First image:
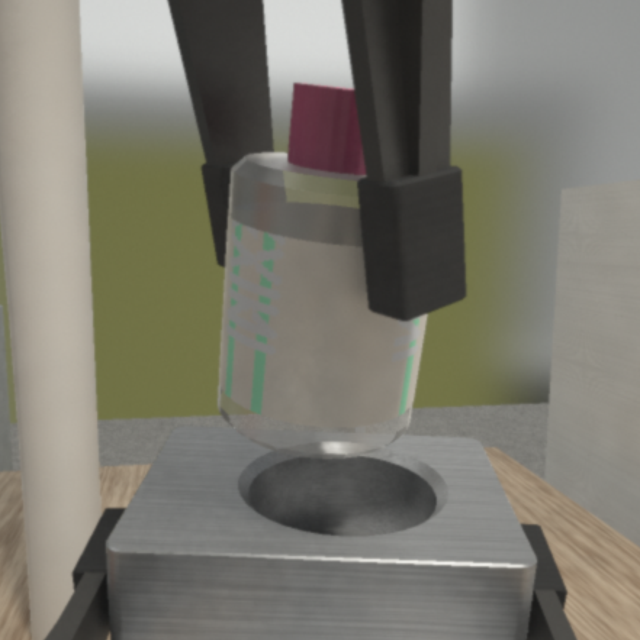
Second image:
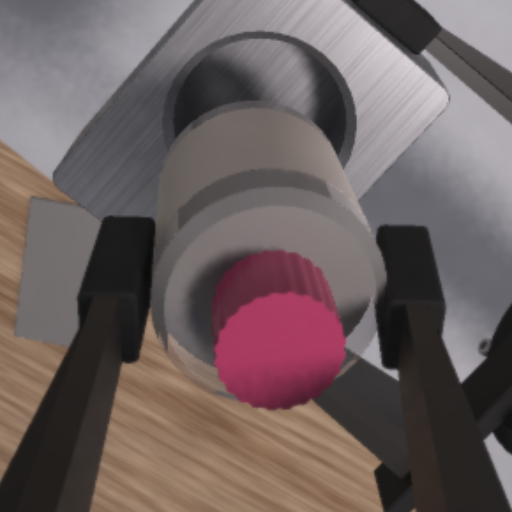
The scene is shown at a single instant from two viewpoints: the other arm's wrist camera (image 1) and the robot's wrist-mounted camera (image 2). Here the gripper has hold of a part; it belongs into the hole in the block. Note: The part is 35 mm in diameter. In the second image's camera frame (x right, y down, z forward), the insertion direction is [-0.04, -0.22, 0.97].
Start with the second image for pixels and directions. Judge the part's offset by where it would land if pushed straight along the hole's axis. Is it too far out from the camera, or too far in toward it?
Too far out from the camera, 7 mm.

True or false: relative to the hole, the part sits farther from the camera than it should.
True

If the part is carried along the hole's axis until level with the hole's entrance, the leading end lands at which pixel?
(252, 156)

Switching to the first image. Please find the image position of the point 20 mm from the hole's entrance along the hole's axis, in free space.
(348, 384)

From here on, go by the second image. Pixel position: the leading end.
(250, 183)

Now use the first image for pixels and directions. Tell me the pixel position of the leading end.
(313, 416)

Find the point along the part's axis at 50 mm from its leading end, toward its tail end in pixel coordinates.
(344, 136)

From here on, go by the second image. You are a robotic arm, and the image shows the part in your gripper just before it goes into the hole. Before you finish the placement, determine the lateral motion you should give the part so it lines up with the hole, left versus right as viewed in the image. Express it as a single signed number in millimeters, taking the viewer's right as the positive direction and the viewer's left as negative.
+1 mm

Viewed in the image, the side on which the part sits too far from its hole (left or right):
Left

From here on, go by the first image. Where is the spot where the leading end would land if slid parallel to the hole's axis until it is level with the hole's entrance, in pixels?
(310, 489)

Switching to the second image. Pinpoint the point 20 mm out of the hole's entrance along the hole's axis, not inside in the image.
(257, 160)

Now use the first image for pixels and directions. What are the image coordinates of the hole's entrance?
(343, 482)

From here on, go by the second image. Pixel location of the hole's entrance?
(260, 125)

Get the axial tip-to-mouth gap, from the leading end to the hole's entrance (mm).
15 mm

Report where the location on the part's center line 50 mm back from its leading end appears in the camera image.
(275, 323)

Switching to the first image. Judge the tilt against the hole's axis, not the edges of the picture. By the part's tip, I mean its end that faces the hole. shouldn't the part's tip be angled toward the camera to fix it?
yes

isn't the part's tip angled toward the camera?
no
